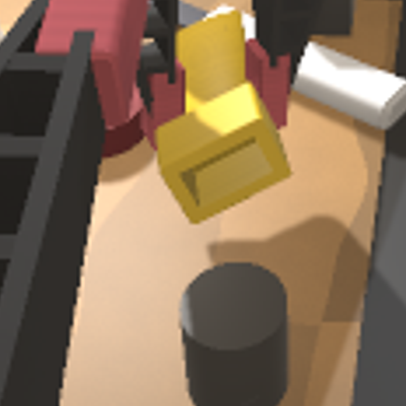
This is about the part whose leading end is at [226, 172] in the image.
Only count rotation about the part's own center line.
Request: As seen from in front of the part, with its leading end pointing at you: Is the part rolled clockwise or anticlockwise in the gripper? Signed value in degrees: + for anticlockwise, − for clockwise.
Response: 27
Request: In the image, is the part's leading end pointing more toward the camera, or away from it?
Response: Toward
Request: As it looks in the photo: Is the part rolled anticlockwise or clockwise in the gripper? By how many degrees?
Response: Anticlockwise, 27°
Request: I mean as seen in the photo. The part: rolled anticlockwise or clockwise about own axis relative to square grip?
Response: Anticlockwise
